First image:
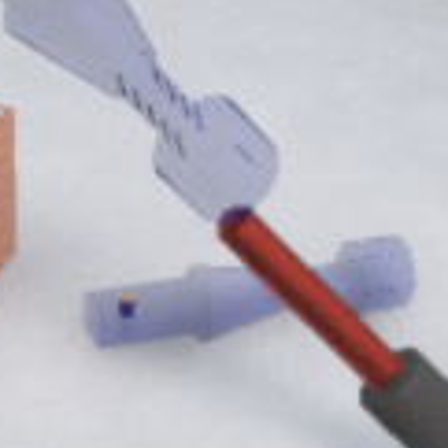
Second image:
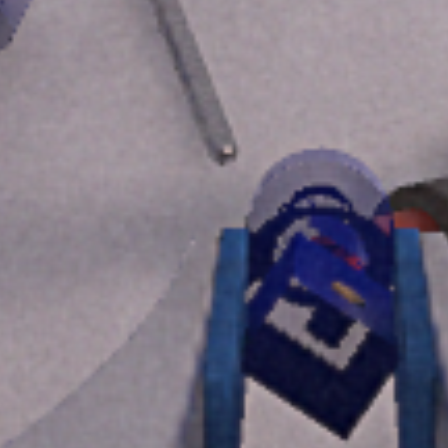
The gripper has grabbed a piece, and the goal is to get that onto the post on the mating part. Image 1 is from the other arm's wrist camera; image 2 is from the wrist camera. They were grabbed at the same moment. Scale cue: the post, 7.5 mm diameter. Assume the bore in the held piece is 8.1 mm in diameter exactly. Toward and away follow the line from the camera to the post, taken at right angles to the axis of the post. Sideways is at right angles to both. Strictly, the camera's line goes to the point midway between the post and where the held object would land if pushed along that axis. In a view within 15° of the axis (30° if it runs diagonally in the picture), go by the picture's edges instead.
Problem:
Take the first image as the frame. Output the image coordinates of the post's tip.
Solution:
(227, 216)

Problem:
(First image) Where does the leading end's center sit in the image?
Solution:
(237, 180)

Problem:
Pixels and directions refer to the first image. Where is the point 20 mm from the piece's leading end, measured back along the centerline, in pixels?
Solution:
(166, 108)

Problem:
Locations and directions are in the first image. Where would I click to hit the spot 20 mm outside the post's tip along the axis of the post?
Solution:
(143, 133)

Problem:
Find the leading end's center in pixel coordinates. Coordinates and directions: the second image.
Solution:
(319, 218)

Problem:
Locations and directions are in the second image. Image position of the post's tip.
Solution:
(329, 263)

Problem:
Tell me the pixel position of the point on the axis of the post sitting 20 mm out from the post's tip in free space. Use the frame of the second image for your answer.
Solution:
(275, 281)

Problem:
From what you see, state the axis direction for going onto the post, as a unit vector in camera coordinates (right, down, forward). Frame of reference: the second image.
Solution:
[0.29, 0.04, 0.96]

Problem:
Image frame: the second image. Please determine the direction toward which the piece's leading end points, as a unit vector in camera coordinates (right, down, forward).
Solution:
[0.00, -0.03, 1.00]

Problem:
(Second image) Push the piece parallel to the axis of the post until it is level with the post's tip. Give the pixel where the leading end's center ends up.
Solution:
(326, 216)

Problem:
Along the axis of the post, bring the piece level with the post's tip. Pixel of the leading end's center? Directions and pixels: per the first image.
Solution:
(247, 190)

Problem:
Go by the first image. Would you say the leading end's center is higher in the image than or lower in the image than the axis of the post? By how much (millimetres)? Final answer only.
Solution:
5 mm higher

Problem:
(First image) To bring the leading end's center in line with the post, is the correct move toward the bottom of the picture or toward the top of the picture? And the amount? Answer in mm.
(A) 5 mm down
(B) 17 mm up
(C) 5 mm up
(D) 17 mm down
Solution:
A

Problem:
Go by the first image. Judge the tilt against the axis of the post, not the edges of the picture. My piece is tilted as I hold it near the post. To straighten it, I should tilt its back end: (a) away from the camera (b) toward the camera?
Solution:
a

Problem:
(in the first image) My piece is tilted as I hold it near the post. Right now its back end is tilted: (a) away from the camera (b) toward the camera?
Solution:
b
